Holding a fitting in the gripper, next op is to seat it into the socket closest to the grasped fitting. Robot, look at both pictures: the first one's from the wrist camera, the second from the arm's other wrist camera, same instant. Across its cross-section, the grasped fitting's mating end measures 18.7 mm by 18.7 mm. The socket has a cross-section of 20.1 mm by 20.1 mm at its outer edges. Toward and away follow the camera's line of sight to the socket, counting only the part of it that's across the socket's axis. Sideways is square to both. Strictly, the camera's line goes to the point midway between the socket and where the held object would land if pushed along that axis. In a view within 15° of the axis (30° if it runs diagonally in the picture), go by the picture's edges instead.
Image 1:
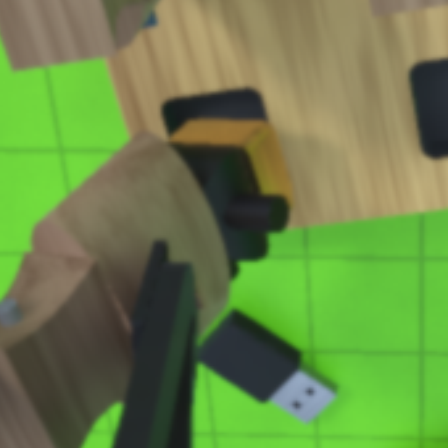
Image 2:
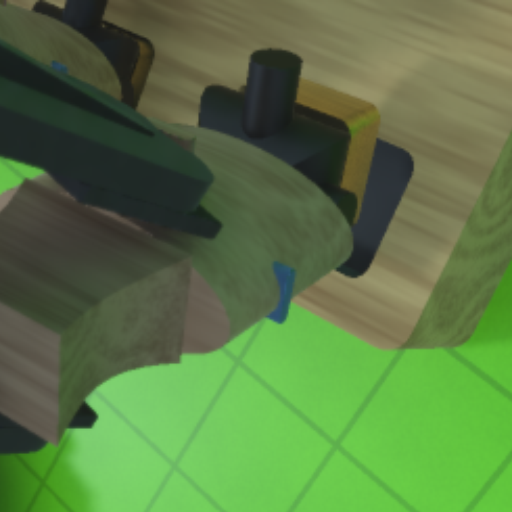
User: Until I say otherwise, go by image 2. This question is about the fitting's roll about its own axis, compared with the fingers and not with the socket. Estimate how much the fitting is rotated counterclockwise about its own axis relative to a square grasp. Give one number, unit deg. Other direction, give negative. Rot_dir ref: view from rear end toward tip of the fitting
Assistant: +15
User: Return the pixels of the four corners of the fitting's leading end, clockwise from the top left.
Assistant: [291, 75], [382, 108], [359, 208], [275, 173]
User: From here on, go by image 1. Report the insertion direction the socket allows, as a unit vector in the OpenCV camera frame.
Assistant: [0.05, -0.55, 0.84]
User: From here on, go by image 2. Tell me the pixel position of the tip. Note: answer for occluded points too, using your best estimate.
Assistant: [326, 142]
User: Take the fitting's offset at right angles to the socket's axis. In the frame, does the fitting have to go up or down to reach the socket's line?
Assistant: It has to go down in the frame.
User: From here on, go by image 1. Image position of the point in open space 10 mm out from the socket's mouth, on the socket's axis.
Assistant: [212, 163]
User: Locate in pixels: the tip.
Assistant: [249, 156]
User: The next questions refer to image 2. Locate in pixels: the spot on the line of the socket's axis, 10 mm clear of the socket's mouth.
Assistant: [305, 190]
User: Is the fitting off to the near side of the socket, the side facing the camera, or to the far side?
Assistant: near
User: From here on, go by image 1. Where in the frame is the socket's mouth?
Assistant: [221, 141]
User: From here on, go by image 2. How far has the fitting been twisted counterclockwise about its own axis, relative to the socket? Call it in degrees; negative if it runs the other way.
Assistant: +1
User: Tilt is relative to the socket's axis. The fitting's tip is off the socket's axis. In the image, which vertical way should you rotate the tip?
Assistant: Down
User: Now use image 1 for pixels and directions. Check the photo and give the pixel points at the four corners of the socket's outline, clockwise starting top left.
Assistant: [156, 100], [259, 84], [283, 180], [184, 193]
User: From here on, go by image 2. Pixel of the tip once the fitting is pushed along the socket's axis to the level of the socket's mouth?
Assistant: [355, 150]
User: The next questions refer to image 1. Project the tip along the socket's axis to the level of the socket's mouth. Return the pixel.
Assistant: [256, 134]
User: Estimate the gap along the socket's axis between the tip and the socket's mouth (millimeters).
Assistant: 9.4 mm
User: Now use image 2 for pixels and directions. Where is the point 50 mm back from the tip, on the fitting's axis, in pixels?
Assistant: [100, 270]
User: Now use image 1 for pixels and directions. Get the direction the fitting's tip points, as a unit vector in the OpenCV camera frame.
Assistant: [0.43, -0.61, 0.66]
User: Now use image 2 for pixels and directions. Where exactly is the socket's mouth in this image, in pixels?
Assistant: [336, 196]
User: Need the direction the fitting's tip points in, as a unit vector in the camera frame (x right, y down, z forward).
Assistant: [0.65, -0.50, 0.58]
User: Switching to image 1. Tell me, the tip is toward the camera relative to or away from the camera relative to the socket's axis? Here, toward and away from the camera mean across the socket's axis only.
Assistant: Toward
